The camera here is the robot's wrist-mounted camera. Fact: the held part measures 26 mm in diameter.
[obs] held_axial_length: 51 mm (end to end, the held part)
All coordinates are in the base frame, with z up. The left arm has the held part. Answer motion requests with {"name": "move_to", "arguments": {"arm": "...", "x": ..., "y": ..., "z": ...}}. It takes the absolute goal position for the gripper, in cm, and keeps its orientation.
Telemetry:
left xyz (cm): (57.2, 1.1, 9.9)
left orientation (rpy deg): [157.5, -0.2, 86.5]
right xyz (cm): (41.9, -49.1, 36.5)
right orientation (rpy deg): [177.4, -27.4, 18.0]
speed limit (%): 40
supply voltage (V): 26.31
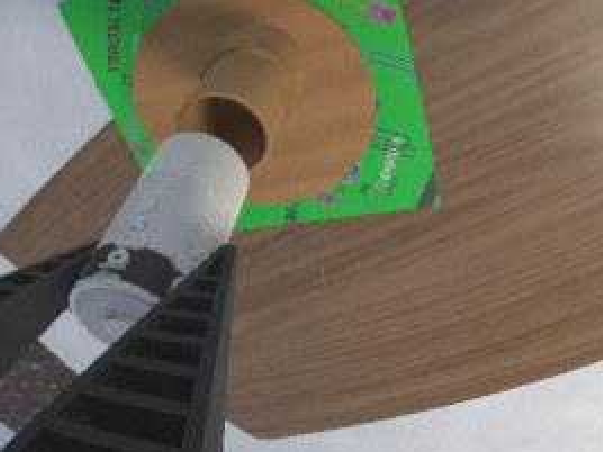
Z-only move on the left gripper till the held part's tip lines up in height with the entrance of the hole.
{"name": "move_to", "arguments": {"arm": "left", "x": 57.2, "y": 1.1, "z": 8.2}}
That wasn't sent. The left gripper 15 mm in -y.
{"name": "move_to", "arguments": {"arm": "left", "x": 57.2, "y": -0.4, "z": 9.9}}
